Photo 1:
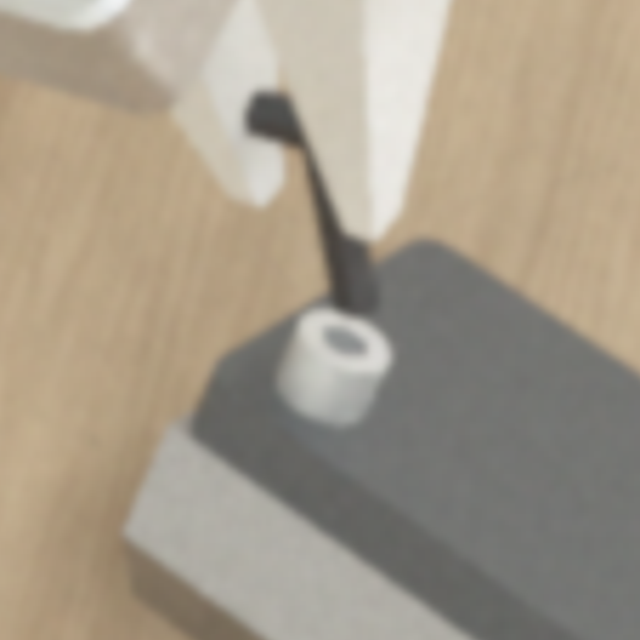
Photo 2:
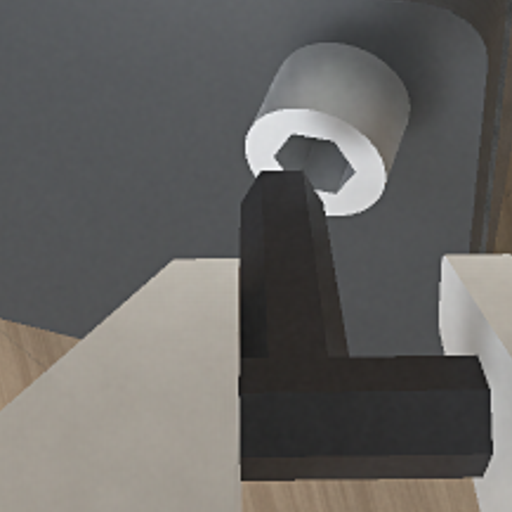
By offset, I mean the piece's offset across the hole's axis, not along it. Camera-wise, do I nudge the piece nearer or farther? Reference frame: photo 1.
farther
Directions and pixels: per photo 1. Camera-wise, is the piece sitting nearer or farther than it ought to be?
nearer
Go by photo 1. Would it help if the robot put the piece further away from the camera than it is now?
Yes
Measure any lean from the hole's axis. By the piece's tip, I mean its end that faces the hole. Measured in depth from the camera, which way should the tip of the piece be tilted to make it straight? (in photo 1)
Toward the camera
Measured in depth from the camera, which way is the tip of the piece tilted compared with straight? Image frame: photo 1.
Away from the camera
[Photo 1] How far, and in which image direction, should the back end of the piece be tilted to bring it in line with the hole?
26.3° to the right
